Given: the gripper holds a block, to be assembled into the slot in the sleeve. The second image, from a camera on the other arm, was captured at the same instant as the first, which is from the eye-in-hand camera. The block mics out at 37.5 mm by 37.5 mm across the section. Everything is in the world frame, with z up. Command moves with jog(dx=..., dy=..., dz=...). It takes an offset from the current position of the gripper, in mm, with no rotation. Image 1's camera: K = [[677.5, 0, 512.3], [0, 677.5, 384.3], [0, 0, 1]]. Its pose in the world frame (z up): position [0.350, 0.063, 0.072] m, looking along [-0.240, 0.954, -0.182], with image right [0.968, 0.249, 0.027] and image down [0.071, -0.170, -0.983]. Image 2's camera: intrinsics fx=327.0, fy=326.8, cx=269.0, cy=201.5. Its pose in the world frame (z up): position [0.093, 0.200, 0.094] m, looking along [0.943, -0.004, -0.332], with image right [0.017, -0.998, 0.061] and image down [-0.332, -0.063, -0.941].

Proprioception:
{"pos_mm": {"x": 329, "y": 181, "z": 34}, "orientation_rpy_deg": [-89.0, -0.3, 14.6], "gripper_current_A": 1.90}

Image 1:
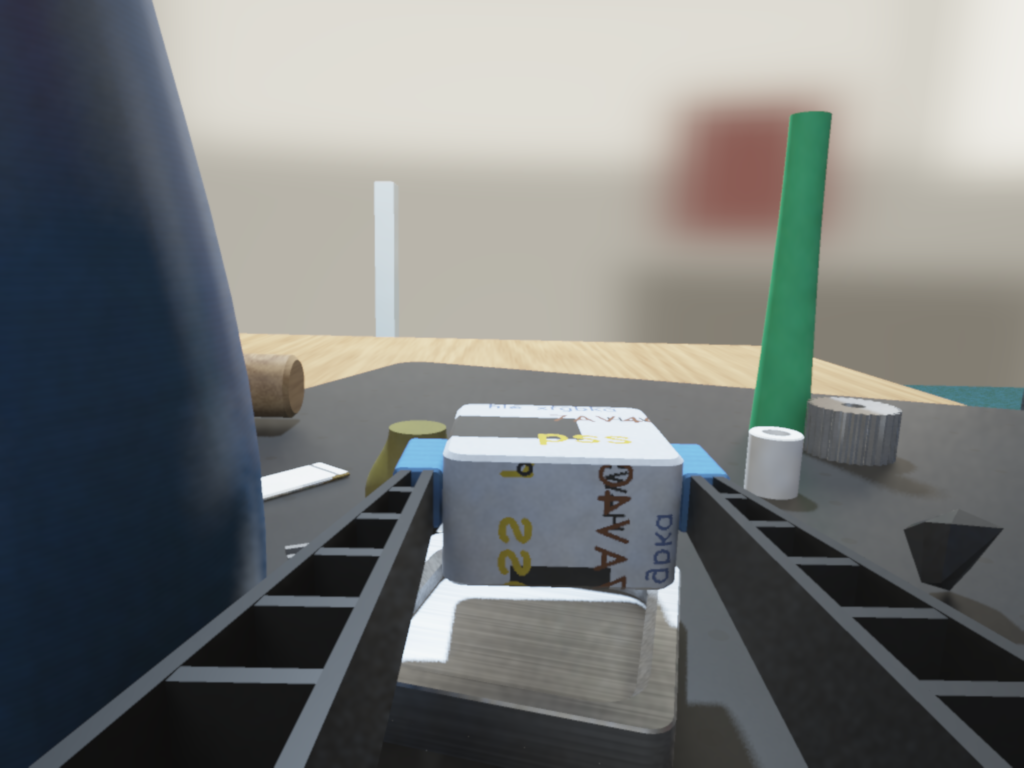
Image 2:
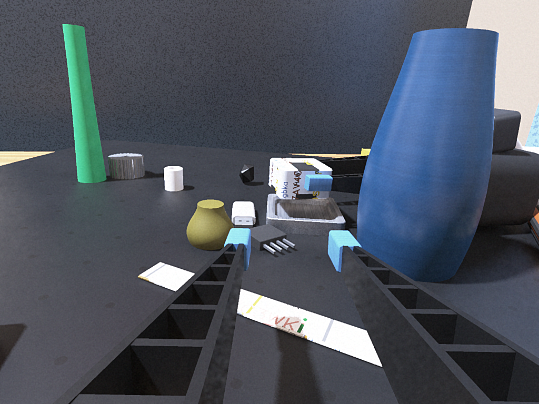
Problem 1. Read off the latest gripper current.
1.90 A

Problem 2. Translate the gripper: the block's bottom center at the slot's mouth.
jog(dx=-4, dy=-5, dz=-11)

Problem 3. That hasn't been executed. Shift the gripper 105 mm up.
jog(dx=0, dy=0, dz=105)
